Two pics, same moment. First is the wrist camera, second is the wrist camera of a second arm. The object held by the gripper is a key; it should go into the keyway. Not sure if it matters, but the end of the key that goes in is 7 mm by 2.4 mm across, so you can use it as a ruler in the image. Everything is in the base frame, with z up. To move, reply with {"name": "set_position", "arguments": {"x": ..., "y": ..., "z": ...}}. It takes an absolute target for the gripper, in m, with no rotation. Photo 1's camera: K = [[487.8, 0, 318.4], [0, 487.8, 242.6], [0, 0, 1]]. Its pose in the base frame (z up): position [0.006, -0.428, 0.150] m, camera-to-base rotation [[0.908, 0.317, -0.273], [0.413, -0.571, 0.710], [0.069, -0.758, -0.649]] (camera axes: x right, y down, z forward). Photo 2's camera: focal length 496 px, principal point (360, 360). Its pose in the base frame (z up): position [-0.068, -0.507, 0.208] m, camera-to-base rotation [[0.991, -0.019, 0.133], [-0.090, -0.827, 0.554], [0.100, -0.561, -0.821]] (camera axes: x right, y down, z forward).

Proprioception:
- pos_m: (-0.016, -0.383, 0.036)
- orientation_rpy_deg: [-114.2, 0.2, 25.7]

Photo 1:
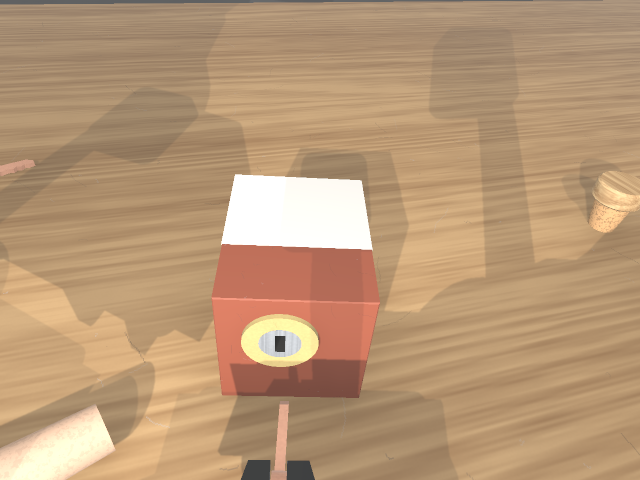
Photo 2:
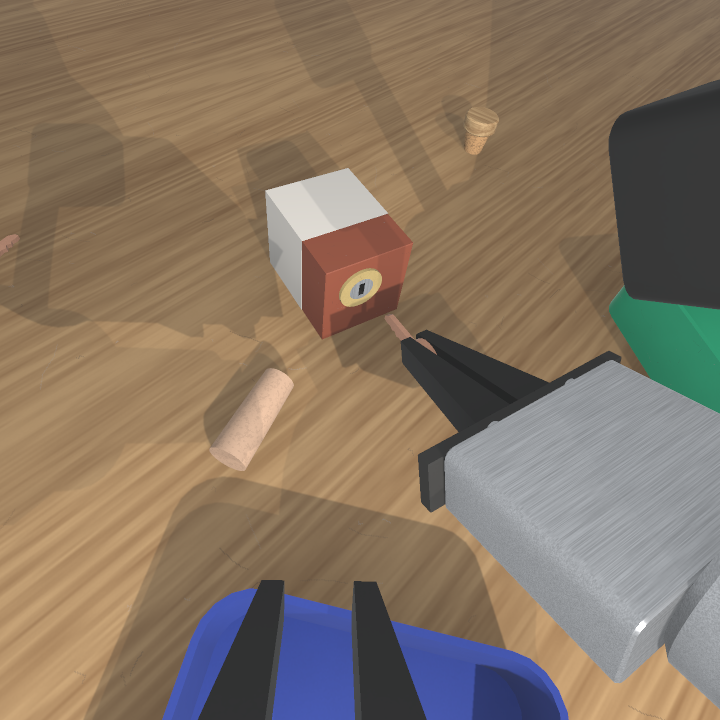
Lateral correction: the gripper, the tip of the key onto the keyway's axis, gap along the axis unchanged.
{"name": "set_position", "arguments": {"x": -0.018, "y": -0.384, "z": 0.036}}
